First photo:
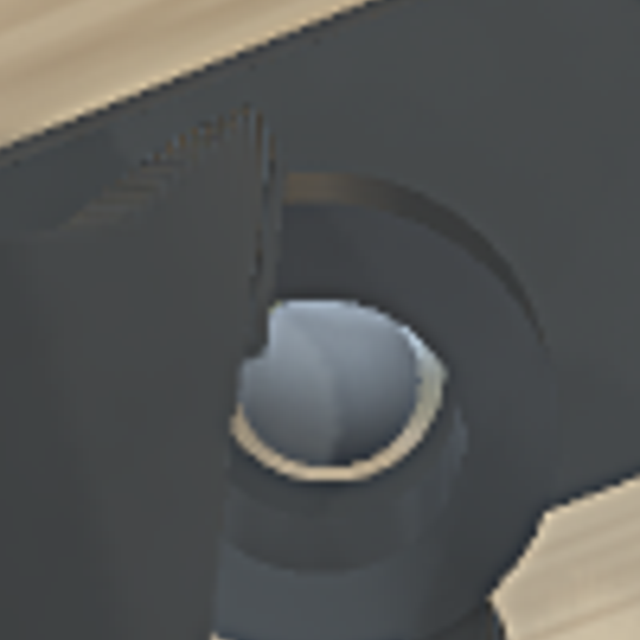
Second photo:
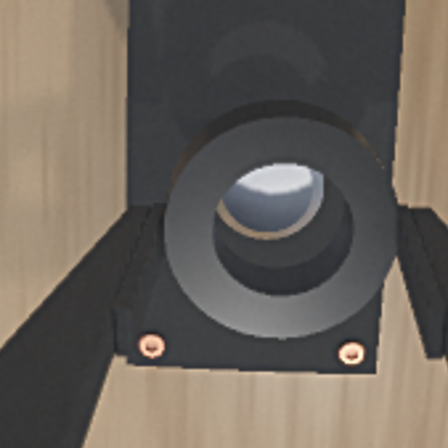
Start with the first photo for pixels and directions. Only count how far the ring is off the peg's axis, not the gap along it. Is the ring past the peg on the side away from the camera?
No
